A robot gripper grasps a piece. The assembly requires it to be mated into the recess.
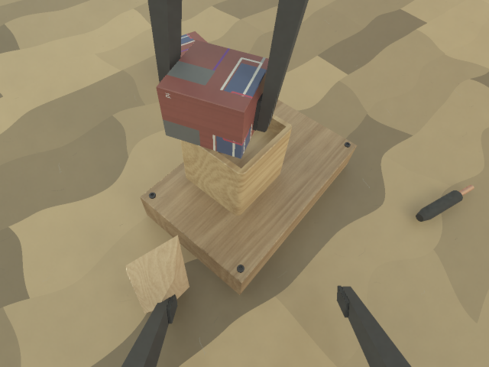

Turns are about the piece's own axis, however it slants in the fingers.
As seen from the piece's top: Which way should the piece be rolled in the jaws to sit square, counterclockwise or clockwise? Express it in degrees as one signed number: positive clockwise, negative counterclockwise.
-2

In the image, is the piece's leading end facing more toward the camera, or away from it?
Away

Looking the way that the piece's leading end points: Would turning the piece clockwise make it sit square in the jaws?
No
